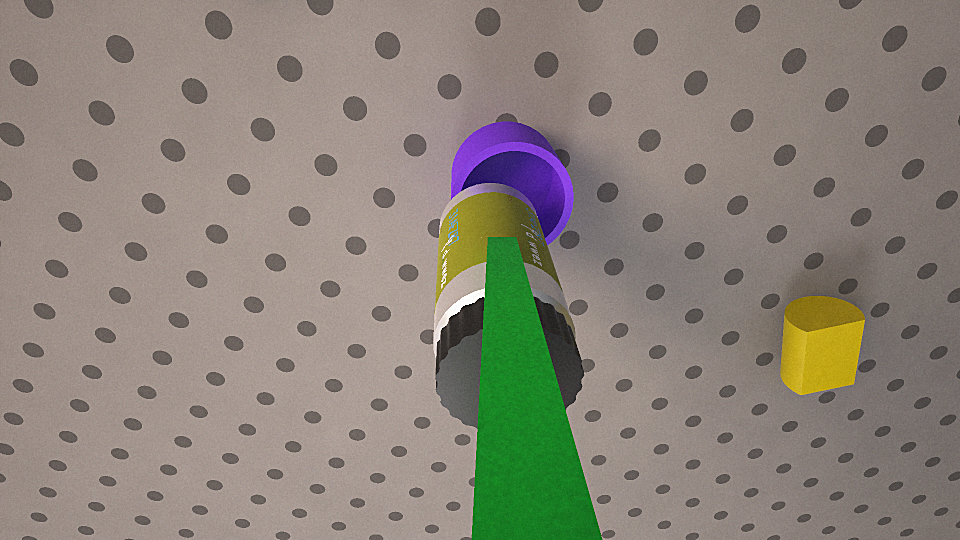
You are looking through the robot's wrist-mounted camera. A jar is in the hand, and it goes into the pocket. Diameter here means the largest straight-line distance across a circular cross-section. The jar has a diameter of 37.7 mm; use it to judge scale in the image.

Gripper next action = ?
Swing the jar's rear end 2° closer to the camera, pivoting on its leading end. Move the jar 10.7 mm right and 5.9 mm closer to the camera. Then push it straight in.
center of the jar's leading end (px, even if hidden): (488, 227)
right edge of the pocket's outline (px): (564, 192)
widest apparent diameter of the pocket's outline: 106 px
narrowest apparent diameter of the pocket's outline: 98 px
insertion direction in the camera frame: [-0.04, -0.49, 0.87]
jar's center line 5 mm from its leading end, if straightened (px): (489, 232)
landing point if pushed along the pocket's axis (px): (488, 222)
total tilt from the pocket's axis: 2°
